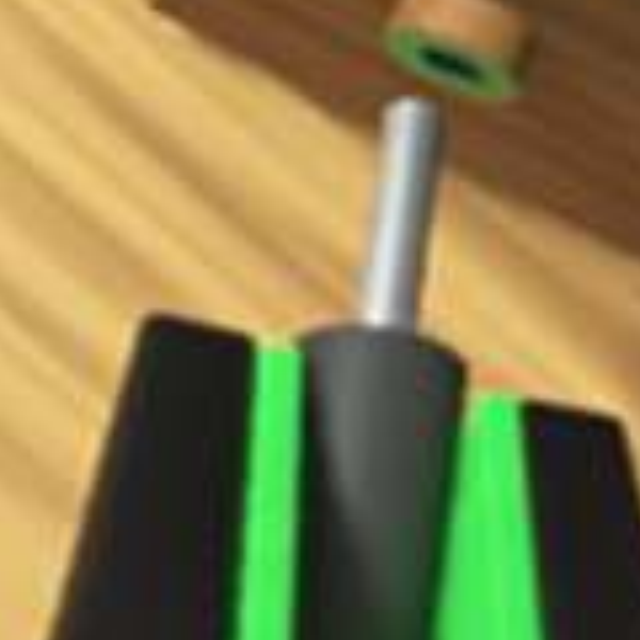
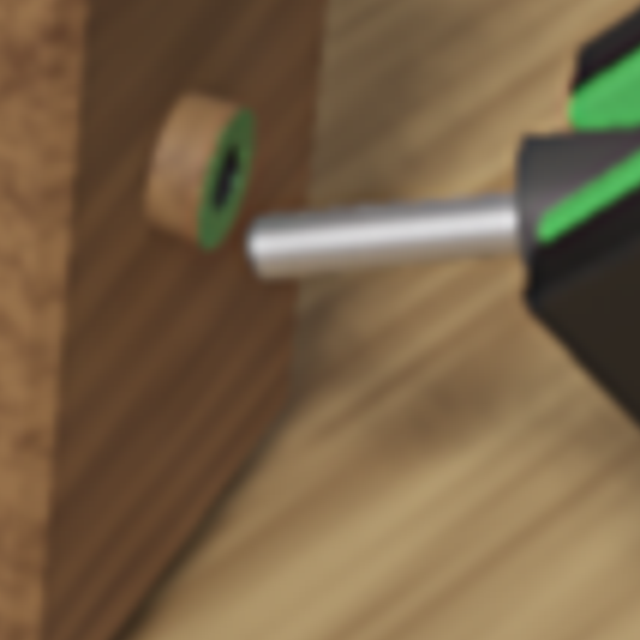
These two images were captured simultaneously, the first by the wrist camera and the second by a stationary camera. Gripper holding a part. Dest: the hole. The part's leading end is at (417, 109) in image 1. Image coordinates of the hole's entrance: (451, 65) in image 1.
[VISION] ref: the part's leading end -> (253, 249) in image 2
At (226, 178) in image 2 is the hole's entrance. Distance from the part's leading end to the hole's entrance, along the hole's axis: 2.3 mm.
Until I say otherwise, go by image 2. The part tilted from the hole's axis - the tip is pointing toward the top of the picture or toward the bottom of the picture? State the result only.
down
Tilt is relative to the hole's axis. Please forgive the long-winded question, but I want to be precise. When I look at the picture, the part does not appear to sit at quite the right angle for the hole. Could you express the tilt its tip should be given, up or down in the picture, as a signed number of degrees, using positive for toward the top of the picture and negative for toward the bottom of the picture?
+21°
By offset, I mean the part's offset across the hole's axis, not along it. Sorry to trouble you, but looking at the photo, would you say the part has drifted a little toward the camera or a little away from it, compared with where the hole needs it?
away
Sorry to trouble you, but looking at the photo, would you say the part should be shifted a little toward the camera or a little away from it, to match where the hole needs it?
toward
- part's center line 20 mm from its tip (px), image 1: (375, 392)
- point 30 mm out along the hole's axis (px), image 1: (249, 500)
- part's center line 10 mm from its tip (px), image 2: (408, 234)
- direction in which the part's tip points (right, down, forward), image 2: [-0.91, 0.10, 0.41]
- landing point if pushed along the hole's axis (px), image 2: (220, 239)
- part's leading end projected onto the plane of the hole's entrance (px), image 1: (431, 78)
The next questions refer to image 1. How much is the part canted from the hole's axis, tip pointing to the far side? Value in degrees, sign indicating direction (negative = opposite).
16
